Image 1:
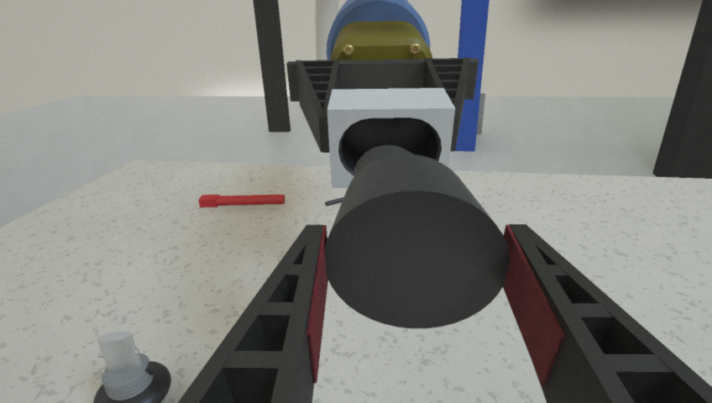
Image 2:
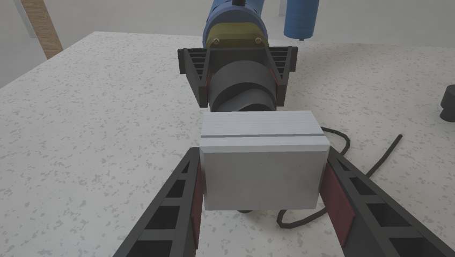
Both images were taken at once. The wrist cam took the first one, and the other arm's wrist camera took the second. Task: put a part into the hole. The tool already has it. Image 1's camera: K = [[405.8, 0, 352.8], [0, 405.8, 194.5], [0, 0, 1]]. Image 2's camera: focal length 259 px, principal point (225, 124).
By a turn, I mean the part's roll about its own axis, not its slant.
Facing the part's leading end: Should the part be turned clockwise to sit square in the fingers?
yes
